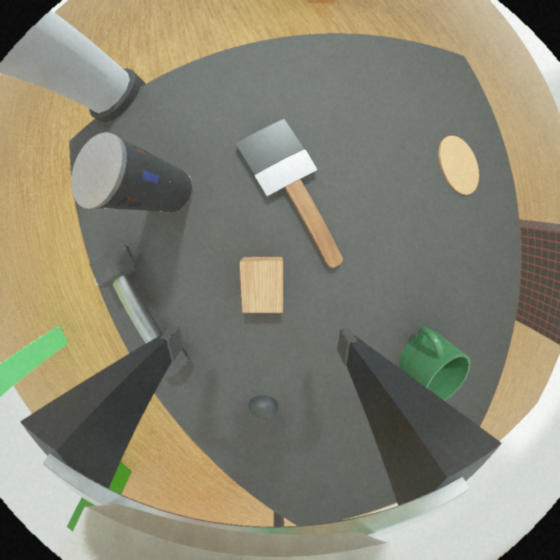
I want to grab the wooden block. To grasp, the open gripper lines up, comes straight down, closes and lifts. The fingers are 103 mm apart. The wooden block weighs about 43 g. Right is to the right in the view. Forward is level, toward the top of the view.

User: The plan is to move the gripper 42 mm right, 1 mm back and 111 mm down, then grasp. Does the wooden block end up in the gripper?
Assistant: No

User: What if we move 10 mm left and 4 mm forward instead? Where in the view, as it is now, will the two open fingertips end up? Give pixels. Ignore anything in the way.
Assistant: (167, 330) and (324, 334)

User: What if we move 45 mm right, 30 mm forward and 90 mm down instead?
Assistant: (257, 266) and (358, 267)

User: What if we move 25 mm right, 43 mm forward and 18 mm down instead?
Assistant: (217, 267) and (369, 269)

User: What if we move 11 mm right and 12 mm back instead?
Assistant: (199, 354) and (351, 354)
